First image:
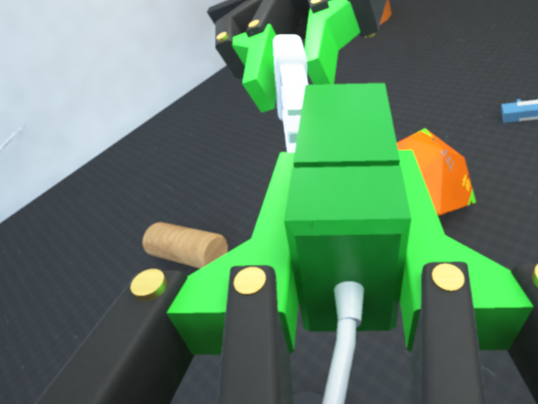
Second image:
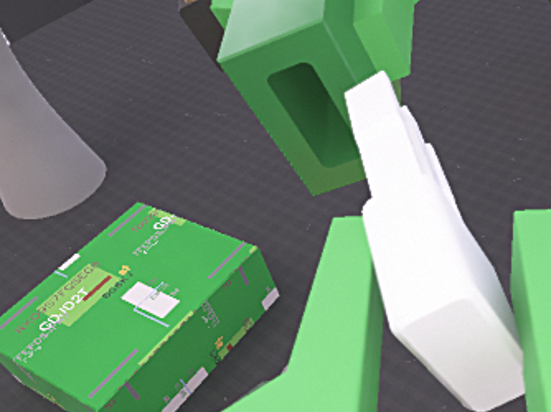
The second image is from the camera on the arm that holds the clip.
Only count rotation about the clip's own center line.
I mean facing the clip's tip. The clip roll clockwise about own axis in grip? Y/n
Yes
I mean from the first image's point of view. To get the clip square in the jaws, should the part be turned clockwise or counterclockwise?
Counterclockwise
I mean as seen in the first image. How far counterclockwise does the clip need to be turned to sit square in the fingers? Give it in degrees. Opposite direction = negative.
24
